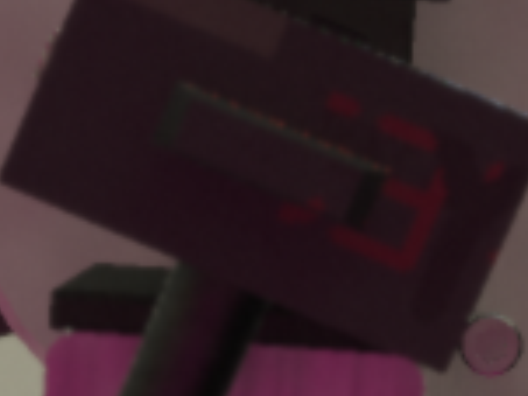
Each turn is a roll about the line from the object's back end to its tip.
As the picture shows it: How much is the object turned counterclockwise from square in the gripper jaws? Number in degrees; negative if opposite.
-19
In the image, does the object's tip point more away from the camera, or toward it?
Toward
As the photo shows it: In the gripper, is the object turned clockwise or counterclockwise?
Clockwise
